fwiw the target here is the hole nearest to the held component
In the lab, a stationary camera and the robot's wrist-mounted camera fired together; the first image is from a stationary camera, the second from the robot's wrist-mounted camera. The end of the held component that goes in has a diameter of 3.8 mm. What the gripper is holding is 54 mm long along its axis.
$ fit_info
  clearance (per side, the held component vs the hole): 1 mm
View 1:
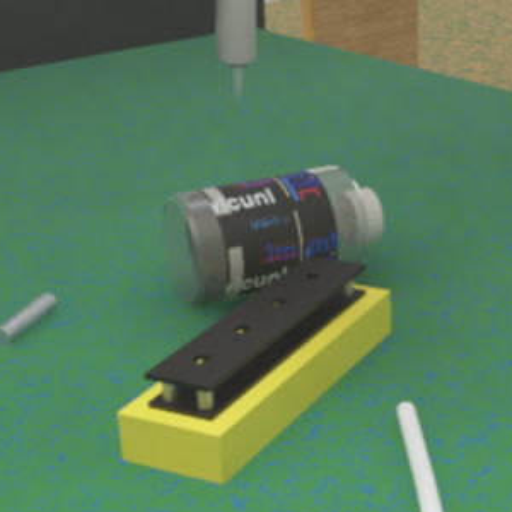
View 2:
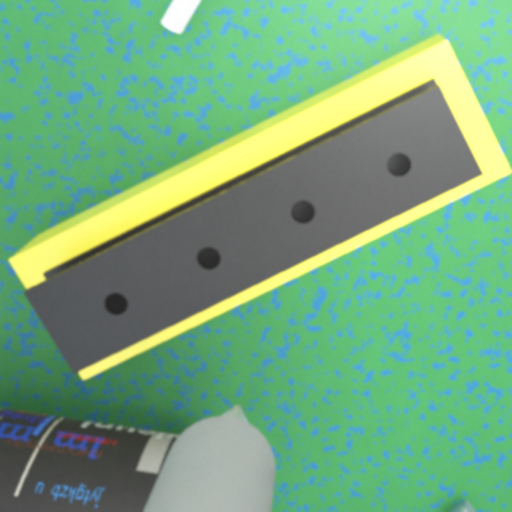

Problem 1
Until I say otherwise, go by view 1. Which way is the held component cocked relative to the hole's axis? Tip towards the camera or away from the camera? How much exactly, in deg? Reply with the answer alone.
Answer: away, 11°

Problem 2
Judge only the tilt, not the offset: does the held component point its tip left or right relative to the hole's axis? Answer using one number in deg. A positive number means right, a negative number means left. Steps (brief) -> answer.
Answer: Tip at (236, 106)
30 mm back along its center line: (236, 13)
If it were straight, that would be at (230, 8)
The difference has a component of 5.5 px right
At about 3.32 px/mm, that's 5.5 / 3.32 = 1.7 mm
Its back end leans asin(1.7 / 30) = 3° that way, so its tip points left
So: -3

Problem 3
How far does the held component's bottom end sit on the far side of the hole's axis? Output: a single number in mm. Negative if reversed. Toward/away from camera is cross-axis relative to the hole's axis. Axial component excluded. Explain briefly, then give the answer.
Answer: View 1: tip at (236, 106), hole at (242, 328)
View 2: tip at (237, 406), hole at (303, 212)
Let g be the gap along the axis, d the offset away from view 1's camera, and s the offset to the right in view 1
s ≈ 2.6 mm
In view 1 it looks 69.4 mm out along the axis: 0.92 g + 0.4 d = 69.4
In view 2 it looks 26.5 mm out along the axis: 0.35 g + 0.89 d - 0.3 s = 26.5
Solving: g = 74.9 mm, d = 1.2 mm
So: 1.2
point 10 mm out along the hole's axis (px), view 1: (241, 301)
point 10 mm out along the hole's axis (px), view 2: (299, 227)
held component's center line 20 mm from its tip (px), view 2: (215, 489)
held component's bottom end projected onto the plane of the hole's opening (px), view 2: (291, 210)
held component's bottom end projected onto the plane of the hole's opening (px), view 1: (250, 327)
